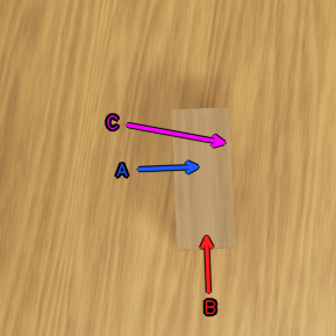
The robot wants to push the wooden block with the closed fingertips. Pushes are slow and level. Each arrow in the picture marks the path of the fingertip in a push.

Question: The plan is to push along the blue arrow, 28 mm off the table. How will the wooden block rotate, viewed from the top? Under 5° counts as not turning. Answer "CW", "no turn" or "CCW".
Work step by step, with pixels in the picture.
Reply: The push goes from [139, 169] to [196, 166].
In the picture, it goes mostly right.
The center of mass is at [203, 182].
The push's line passes above the center of mass.
Pushing right, above the center of mass, turns it clockwise.
Answer: CW
